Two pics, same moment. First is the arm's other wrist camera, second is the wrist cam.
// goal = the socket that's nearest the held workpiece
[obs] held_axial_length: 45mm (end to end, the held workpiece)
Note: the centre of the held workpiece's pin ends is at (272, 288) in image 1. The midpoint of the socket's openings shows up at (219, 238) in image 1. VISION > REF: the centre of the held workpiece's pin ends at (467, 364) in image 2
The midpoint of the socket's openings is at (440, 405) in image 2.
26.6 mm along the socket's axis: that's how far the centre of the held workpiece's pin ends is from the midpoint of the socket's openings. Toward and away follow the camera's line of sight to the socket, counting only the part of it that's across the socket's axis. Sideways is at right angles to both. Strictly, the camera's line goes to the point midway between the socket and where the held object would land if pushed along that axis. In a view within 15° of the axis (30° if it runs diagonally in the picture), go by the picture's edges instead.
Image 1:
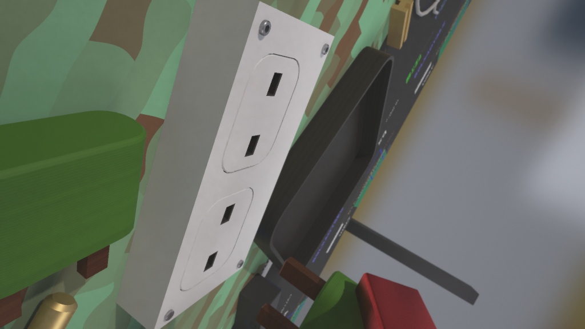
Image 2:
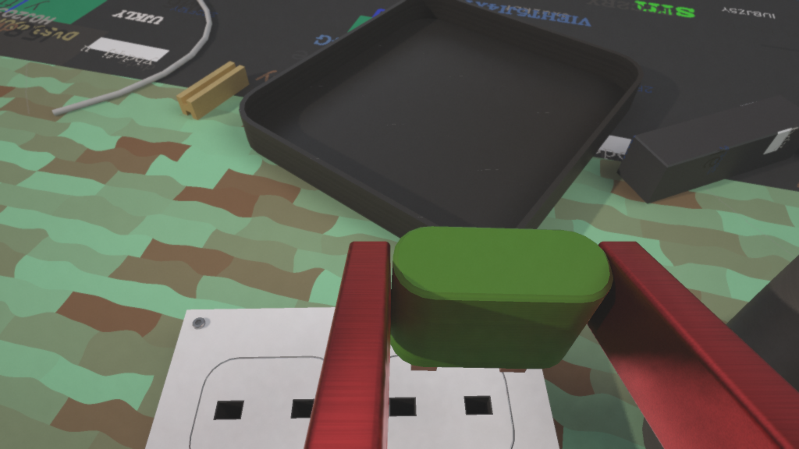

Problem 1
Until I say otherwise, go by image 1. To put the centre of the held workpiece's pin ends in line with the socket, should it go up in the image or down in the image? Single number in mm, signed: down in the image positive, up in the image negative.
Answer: -4
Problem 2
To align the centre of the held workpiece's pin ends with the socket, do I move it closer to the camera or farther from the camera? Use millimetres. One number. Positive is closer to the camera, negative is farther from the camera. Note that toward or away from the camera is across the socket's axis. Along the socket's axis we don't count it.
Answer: 3
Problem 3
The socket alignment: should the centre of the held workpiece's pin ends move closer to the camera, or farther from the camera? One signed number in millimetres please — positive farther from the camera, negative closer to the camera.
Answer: -3
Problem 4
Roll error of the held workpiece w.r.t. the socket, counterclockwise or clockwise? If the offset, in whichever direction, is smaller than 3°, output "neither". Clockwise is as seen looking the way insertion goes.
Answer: neither
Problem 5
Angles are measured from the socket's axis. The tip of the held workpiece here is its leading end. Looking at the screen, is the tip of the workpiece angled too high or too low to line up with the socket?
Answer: Too high
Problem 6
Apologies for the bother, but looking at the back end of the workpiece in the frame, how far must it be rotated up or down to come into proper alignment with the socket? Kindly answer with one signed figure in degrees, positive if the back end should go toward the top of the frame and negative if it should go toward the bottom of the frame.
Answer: +3°
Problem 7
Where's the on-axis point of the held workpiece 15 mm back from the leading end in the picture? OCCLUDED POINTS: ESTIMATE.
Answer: (306, 314)
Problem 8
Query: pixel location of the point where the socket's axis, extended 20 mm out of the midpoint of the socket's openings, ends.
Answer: (261, 267)
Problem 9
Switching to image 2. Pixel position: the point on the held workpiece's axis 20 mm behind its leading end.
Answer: (480, 326)
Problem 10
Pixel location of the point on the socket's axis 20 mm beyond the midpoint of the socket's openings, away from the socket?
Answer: (445, 376)
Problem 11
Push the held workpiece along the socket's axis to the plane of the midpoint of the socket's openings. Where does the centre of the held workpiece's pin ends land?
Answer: (457, 404)
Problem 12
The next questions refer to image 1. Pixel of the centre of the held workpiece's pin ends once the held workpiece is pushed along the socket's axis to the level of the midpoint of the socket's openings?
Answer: (215, 248)
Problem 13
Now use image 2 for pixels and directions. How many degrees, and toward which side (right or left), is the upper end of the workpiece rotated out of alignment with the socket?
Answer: 3° to the right
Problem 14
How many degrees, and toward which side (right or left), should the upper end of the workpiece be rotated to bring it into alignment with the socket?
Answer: 3° to the left
